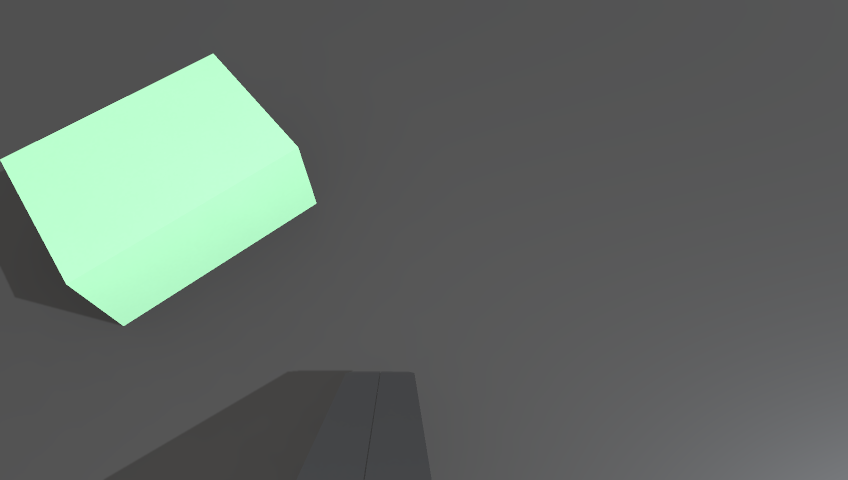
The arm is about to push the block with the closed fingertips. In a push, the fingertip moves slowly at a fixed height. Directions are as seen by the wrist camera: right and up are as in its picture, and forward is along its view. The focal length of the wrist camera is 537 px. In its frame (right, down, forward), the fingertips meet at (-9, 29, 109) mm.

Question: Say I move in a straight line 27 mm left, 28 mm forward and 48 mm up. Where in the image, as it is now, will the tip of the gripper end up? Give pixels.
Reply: (284, 167)

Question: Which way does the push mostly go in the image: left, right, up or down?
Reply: up

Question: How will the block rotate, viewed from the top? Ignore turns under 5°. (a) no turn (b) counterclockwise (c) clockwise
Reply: b

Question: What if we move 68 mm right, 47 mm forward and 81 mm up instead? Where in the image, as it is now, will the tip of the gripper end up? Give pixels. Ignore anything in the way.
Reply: (626, 63)
